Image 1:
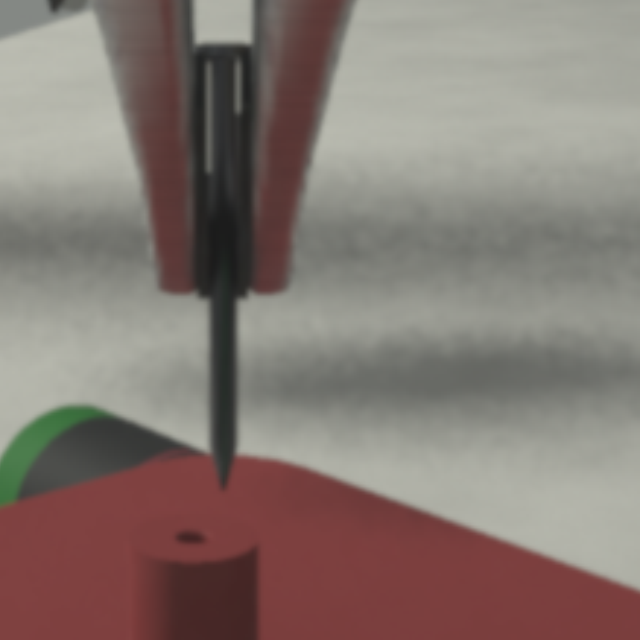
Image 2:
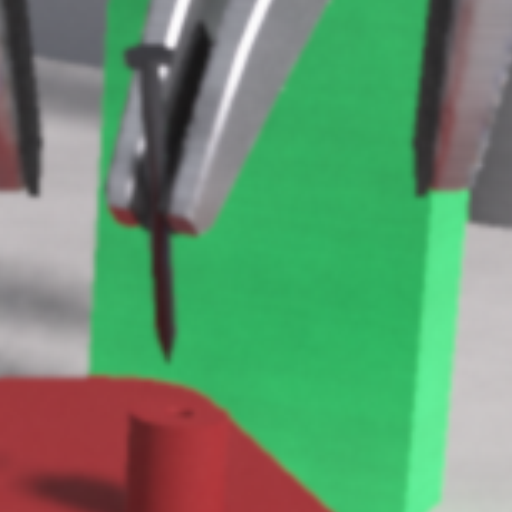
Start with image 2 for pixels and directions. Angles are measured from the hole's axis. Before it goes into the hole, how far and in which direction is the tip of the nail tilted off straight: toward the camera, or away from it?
14.3° away from the camera
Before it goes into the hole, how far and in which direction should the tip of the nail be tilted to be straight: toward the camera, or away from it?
14.3° toward the camera
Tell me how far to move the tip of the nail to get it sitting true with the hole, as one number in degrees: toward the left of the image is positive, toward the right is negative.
6.2°
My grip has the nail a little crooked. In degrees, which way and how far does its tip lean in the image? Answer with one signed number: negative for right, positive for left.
-6.2°
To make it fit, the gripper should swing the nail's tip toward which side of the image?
Left
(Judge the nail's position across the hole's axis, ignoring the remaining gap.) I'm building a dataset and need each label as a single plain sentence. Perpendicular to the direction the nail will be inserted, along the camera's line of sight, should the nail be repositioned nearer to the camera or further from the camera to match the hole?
It should be repositioned nearer to the camera.
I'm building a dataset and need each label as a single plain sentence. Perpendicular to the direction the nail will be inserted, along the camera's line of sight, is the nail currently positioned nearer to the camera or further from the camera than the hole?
It is positioned further from the camera.
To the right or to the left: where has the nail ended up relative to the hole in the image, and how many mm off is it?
To the left, 1.5 mm
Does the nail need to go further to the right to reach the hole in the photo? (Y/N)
Y
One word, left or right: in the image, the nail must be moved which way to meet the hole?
right
